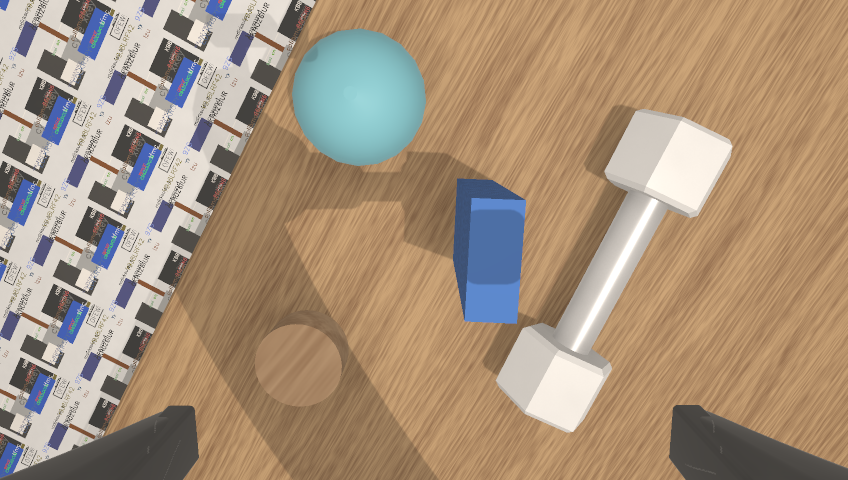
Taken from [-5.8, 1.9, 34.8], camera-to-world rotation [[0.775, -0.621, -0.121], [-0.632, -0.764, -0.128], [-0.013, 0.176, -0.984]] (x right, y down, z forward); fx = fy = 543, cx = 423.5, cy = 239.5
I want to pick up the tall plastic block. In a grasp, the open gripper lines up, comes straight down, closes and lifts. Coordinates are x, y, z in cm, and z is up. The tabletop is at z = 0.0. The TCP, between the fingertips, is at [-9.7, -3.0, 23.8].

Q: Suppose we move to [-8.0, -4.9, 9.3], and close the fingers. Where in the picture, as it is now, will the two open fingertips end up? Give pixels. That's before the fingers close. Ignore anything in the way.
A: [376, 283] and [591, 282]

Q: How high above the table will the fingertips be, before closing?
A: 9.3 cm

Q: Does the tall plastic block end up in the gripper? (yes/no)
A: yes

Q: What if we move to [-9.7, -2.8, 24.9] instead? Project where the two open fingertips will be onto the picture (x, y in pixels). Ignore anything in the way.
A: [167, 454] and [688, 454]

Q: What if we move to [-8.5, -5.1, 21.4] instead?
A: [323, 414] and [716, 413]
